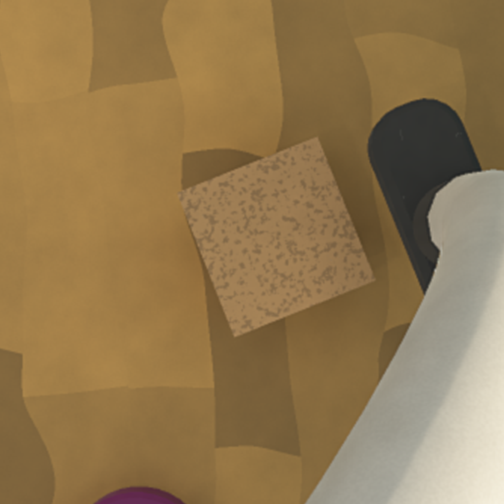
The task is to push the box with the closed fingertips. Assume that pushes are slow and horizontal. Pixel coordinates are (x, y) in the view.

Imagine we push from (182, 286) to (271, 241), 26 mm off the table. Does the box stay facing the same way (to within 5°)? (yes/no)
yes
